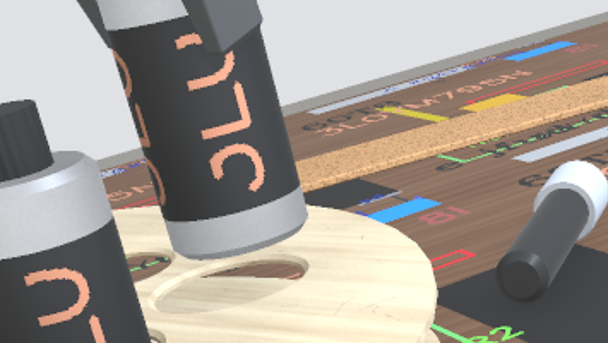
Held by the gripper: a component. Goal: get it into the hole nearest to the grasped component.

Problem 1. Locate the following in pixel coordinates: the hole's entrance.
[228, 282]
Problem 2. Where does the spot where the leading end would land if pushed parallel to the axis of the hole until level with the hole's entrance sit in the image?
[253, 277]
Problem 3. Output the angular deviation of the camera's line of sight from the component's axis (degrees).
77.3
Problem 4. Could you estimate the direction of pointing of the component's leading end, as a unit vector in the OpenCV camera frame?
[0.21, 0.88, 0.43]
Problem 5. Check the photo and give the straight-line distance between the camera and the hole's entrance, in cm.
32.9 cm
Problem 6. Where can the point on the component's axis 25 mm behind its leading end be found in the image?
[212, 131]
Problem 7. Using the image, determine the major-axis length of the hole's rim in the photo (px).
154
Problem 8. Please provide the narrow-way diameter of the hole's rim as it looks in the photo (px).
44
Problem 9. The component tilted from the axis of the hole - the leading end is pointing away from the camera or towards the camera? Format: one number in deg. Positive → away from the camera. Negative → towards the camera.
-2.0
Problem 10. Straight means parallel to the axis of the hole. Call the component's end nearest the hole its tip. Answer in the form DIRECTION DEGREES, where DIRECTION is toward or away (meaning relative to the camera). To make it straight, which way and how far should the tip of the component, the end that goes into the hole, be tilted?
away 2.0
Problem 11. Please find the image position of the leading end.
[243, 239]
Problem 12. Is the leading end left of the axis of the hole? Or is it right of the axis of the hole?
Right
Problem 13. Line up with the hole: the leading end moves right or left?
Left
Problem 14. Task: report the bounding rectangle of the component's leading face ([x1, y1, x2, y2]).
[184, 219, 301, 260]
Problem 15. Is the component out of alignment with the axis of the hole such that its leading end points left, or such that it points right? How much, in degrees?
1.2° right
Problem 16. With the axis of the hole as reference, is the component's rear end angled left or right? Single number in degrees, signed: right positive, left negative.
-1.2
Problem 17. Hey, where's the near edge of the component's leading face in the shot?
[247, 253]
